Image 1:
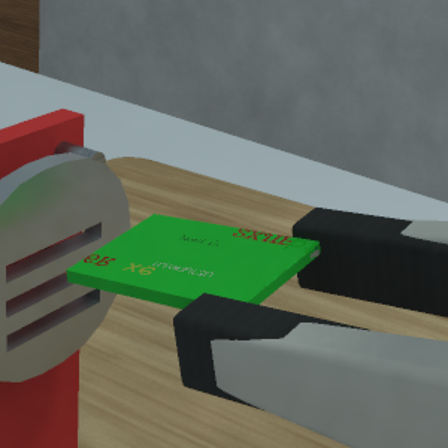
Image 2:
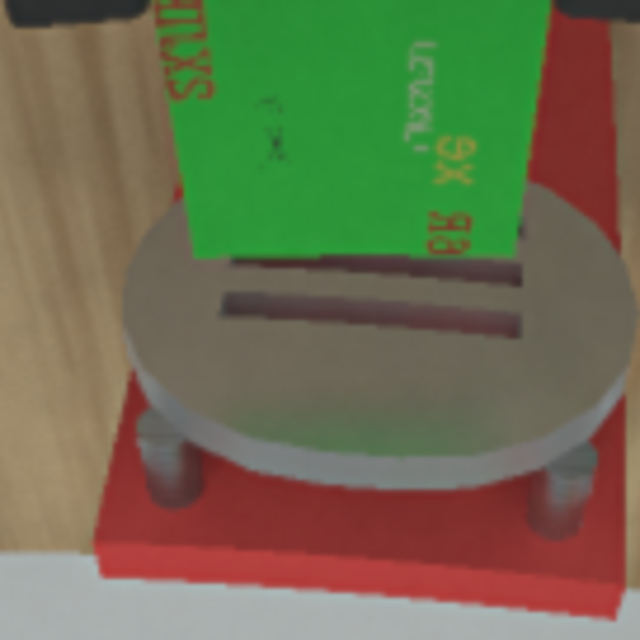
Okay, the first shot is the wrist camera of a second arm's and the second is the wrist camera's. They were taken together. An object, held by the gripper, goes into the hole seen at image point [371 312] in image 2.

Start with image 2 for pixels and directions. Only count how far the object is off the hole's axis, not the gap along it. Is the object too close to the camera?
Yes.
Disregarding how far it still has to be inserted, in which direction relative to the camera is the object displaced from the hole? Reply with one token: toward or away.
toward
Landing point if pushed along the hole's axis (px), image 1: [60, 226]
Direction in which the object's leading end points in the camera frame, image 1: [-0.72, -0.05, 0.70]
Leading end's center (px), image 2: [354, 246]
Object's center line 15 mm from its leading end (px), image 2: [352, 113]
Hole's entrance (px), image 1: [56, 251]
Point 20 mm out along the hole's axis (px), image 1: [147, 288]
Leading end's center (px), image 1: [111, 246]
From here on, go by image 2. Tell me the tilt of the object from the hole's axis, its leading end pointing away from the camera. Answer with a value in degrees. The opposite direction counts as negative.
9
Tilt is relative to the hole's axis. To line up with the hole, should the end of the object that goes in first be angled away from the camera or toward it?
toward
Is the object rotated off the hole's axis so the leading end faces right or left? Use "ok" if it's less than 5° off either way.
ok
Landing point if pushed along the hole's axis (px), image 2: [352, 346]
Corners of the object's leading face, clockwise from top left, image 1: [64, 269], [153, 213], [154, 224], [67, 281]
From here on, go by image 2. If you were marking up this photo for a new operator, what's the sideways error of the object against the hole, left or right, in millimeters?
Left, 1 mm
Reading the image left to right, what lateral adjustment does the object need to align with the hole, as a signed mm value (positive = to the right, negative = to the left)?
+1 mm
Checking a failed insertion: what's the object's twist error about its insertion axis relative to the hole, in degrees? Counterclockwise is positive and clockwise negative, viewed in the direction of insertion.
5°
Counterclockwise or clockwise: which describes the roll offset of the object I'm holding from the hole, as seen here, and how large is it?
Counterclockwise, 5°.
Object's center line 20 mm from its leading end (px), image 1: [212, 266]
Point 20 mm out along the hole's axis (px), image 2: [376, 129]
